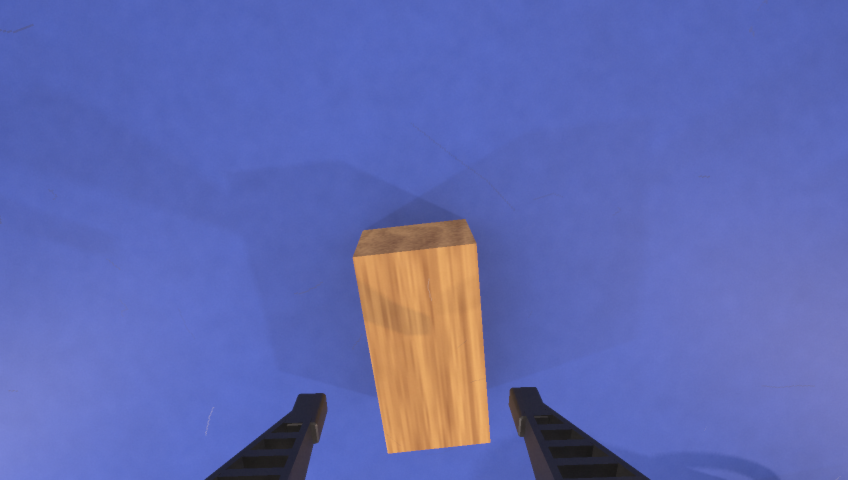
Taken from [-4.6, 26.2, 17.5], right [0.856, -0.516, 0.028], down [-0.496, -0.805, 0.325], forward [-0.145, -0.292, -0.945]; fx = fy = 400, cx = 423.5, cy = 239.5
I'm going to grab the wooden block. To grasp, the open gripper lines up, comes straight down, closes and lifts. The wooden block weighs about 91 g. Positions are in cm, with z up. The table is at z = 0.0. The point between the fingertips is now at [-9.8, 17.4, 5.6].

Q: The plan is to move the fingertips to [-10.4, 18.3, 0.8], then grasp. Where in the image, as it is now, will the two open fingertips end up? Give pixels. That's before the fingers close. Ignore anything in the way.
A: [325, 321] and [465, 318]

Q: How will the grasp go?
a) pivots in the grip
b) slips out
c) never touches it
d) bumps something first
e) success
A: d
